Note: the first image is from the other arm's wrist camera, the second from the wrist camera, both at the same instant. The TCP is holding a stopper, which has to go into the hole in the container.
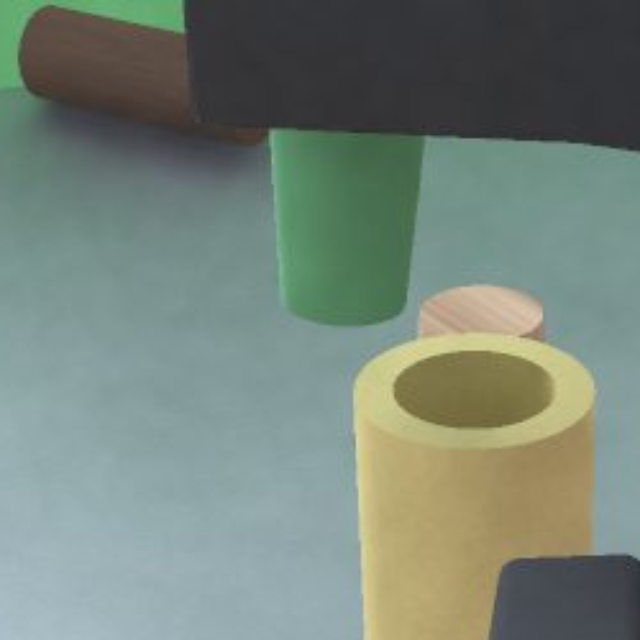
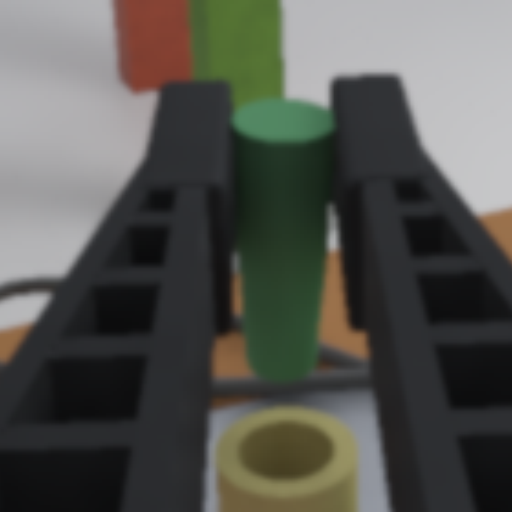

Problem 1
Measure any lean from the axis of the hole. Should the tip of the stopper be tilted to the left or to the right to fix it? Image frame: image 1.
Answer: The tip should be tilted to the right.
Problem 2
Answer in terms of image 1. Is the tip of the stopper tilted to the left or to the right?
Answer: The tip is tilted to the left.
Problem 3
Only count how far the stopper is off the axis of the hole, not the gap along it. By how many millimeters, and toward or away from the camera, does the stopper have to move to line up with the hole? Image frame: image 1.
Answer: 1.1 mm toward the camera.
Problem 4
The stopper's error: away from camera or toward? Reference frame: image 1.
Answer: Away from the camera.
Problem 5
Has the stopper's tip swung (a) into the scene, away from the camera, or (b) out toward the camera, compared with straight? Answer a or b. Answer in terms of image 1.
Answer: b
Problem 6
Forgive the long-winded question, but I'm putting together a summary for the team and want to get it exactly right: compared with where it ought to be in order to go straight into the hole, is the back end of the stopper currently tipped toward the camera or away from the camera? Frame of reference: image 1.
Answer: Away
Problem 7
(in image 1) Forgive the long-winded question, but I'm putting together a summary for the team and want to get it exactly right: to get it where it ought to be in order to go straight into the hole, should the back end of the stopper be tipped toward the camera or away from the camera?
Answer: Toward
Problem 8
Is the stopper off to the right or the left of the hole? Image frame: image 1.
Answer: It's off to the left.
